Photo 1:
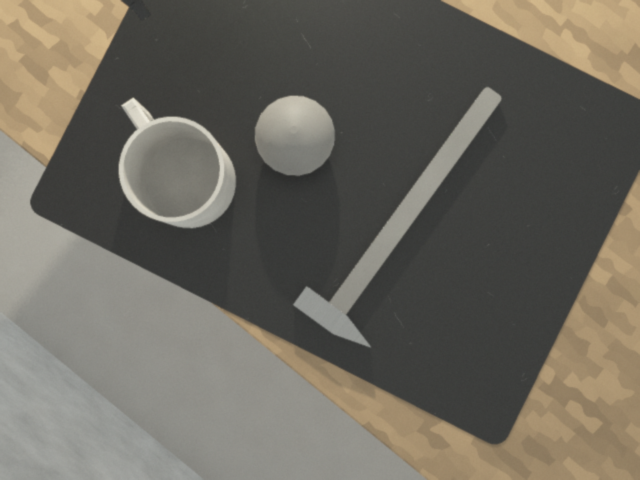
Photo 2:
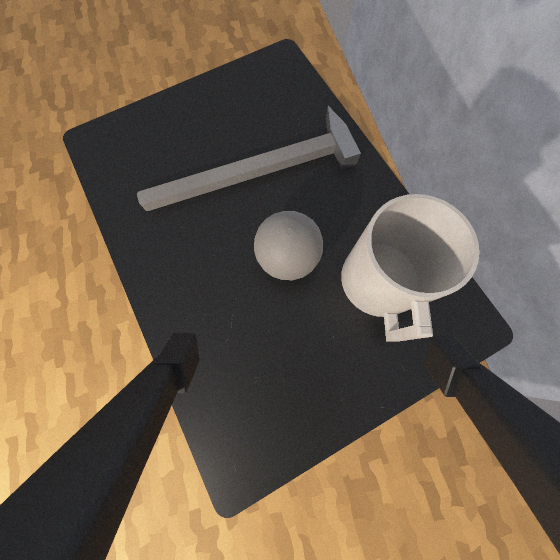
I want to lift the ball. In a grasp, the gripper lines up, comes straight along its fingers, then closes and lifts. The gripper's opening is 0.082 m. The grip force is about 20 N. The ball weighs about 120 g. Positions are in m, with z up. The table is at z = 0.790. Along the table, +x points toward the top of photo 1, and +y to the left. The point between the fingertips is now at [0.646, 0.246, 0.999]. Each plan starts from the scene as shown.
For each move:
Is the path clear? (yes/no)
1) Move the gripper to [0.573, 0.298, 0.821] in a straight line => no
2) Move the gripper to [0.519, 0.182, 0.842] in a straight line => no
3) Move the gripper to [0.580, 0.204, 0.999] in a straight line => yes
